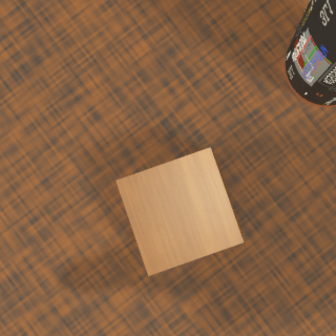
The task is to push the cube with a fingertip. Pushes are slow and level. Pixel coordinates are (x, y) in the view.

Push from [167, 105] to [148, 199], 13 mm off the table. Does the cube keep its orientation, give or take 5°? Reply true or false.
false
